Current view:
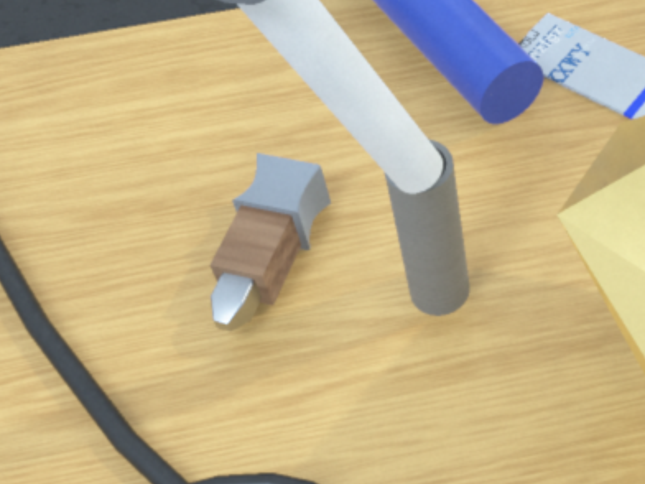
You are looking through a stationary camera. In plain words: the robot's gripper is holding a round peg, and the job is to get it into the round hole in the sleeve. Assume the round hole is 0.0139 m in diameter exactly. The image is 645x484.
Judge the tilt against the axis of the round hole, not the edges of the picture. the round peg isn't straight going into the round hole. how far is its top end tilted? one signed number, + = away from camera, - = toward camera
-3.7°
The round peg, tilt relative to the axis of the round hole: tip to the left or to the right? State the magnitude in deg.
18.6 degrees right
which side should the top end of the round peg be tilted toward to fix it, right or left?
right
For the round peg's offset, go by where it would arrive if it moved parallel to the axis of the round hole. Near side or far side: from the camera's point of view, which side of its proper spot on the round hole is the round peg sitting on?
Near side
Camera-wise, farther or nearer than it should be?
Nearer
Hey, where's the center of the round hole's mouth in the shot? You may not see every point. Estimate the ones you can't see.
(418, 165)
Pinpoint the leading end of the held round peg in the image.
(421, 173)
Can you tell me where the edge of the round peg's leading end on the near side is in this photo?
(424, 189)
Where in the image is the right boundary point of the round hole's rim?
(446, 160)
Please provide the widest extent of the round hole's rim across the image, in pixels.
56
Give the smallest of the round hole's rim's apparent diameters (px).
43
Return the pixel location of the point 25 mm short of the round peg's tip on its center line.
(376, 119)
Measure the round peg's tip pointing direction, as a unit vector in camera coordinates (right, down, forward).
[0.34, 0.50, 0.80]
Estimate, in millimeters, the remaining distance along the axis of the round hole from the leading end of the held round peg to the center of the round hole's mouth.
2 mm
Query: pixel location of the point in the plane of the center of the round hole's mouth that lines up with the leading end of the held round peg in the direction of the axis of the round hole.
(421, 177)
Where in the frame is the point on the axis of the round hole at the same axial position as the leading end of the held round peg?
(417, 160)
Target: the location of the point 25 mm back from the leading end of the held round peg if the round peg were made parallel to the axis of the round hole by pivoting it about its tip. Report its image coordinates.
(409, 105)
